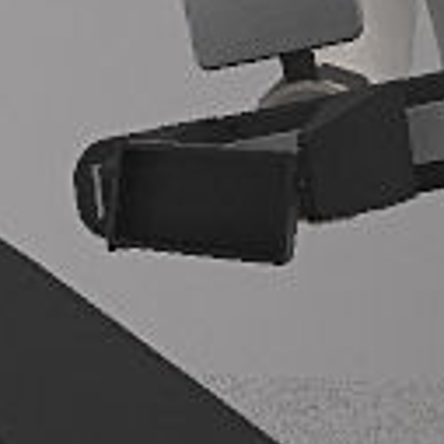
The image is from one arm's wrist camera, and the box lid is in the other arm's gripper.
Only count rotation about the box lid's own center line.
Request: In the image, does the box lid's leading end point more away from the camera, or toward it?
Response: toward

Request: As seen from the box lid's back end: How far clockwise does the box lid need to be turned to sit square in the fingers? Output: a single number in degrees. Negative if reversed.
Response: +13

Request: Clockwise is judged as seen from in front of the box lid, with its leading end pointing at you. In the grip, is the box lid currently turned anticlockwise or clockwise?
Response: clockwise
